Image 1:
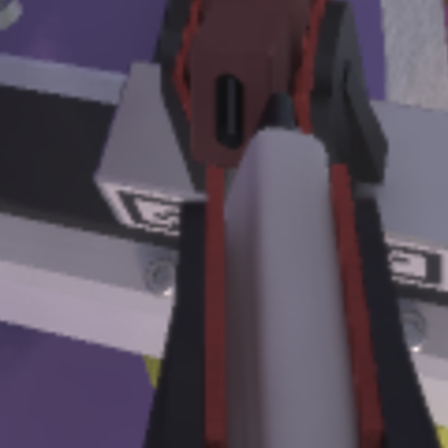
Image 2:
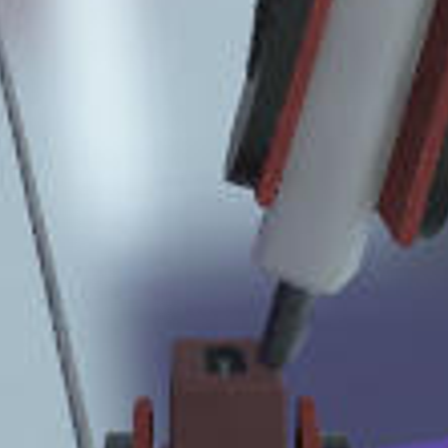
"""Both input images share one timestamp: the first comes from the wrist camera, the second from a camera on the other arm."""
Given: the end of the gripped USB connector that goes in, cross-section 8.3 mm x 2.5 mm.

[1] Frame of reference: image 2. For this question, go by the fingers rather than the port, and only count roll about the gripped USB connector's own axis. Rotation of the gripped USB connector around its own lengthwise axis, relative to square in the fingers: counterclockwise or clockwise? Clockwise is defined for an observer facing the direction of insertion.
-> clockwise

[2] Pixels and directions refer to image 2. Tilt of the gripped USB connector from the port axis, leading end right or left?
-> left

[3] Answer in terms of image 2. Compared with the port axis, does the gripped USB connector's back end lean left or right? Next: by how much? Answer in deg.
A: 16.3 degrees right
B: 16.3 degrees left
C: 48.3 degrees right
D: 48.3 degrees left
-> A

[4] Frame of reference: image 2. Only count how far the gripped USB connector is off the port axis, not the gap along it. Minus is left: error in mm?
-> 4 mm

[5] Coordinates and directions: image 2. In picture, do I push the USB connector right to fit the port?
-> No

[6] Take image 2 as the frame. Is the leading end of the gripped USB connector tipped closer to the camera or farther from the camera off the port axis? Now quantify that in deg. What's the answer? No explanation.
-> farther, 4.9 degrees

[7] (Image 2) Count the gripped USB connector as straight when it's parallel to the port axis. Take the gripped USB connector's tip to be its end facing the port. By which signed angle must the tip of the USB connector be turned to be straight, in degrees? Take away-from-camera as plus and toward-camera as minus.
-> -4.9°

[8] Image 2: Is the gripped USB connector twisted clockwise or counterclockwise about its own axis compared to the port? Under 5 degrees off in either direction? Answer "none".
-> clockwise

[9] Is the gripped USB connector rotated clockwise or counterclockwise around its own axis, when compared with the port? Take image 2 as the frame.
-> clockwise

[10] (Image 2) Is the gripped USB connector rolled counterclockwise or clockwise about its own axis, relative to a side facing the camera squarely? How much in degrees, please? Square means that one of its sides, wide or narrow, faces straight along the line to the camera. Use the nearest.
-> clockwise, 8.5 degrees

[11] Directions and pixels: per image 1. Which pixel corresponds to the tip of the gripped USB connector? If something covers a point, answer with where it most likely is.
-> [270, 122]

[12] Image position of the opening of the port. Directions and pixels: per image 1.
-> [229, 111]

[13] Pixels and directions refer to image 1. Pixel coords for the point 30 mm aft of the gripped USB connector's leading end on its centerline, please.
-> [288, 421]

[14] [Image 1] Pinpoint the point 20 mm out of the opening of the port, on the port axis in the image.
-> [164, 260]

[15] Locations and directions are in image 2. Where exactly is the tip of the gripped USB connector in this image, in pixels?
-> [279, 353]

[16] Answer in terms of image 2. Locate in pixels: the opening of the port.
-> [224, 359]

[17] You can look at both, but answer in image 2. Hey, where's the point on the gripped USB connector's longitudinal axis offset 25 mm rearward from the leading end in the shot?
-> [367, 48]

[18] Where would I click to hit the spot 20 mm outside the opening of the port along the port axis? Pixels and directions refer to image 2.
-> [224, 103]

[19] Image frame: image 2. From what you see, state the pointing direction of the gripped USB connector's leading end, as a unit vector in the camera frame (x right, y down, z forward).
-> [-0.28, 0.96, 0.01]

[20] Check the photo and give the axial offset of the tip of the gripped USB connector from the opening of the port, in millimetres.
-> 0 mm

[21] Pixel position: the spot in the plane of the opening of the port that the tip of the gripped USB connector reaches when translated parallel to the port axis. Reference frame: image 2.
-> [279, 359]

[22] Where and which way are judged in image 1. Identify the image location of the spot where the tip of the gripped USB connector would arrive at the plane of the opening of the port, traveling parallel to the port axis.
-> [271, 119]
